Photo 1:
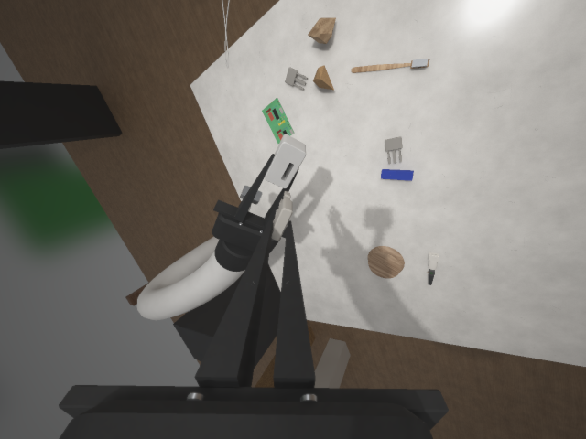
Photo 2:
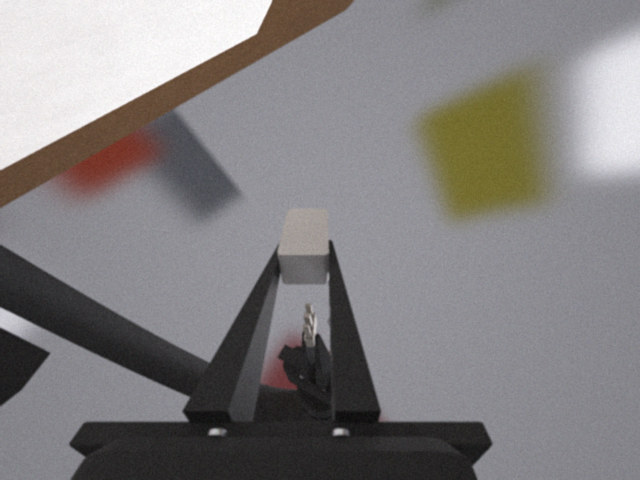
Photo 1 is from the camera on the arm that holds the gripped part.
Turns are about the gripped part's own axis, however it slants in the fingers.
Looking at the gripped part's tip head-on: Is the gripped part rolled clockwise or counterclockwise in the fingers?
Counterclockwise
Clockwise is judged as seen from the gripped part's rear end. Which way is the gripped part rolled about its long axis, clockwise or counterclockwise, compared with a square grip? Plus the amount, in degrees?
23 deg clockwise
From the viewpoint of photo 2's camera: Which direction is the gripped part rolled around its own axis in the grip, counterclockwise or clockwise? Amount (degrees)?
23 deg counterclockwise
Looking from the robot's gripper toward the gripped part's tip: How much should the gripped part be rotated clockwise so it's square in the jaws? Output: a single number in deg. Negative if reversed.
-23
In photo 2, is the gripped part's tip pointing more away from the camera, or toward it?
Toward
